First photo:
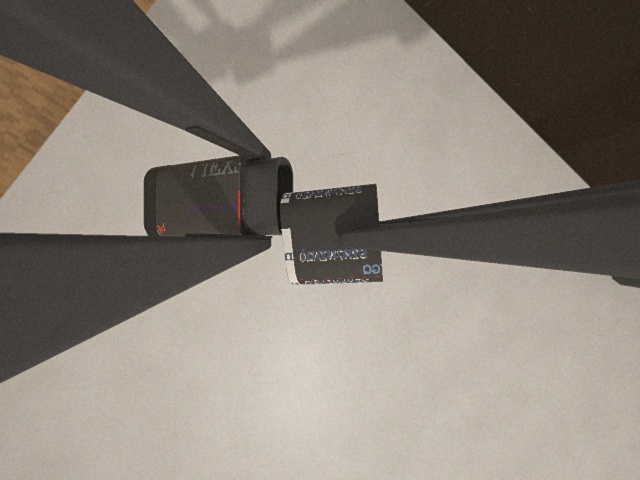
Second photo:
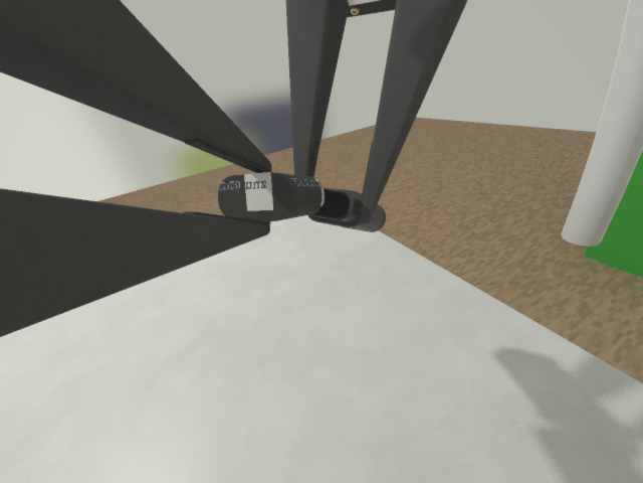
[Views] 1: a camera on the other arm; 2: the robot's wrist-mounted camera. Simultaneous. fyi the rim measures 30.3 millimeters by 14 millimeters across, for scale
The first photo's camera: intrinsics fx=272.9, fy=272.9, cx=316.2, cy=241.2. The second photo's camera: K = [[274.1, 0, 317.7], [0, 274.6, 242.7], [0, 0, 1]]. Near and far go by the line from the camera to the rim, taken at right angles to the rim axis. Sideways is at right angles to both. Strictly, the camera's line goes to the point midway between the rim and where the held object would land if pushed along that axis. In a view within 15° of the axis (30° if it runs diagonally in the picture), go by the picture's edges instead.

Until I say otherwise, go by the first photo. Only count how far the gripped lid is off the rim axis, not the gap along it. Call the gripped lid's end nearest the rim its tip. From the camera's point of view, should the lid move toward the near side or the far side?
Toward the far side.
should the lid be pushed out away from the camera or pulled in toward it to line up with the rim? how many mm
pushed out away from the camera, 2.3 mm
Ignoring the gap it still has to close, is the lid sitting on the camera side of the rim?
Yes
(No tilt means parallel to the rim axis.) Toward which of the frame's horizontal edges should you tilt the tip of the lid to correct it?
Toward the top edge
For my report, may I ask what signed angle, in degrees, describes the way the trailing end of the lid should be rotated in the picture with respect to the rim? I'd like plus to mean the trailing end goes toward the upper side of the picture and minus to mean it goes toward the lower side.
-2.8°
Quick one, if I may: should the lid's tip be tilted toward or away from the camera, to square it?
Away
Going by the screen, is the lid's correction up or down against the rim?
The correction is up on the screen.
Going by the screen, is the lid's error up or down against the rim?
The error is down on the screen.
